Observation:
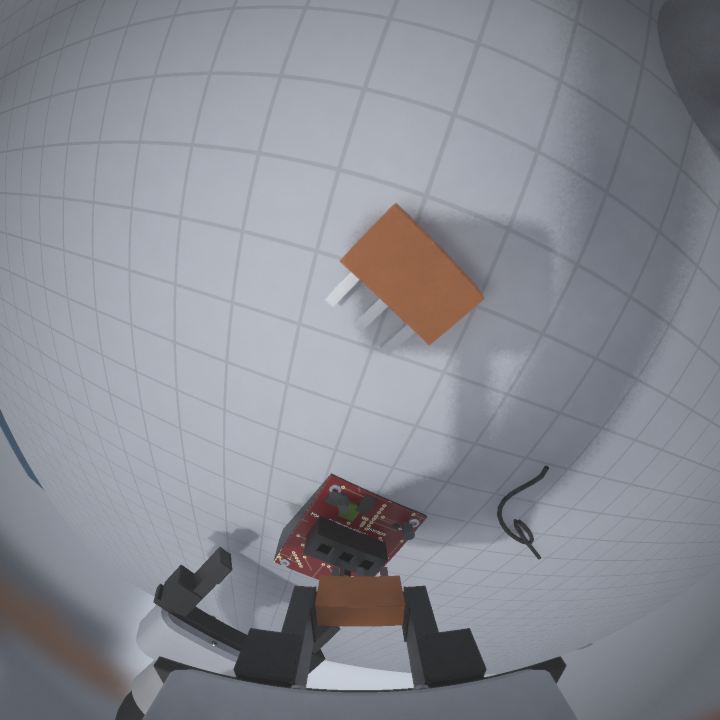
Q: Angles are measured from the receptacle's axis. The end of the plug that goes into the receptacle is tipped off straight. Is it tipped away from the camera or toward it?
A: away
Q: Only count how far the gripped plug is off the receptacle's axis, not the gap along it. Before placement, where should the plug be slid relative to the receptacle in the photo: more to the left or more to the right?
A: It should be slid more to the left.
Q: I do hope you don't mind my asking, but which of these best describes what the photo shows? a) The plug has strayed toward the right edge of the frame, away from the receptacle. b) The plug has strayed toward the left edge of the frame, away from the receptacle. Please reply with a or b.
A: a
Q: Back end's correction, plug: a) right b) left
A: a
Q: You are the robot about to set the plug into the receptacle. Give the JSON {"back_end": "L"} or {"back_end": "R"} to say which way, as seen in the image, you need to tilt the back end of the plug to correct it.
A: {"back_end": "R"}
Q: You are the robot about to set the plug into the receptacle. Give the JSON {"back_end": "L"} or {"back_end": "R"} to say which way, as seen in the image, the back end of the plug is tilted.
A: {"back_end": "L"}
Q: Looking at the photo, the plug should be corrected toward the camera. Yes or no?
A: Yes
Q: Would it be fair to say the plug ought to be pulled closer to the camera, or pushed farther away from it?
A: pulled
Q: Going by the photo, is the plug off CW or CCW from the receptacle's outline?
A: It's off 30° CCW.
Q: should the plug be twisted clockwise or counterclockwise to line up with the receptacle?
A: clockwise
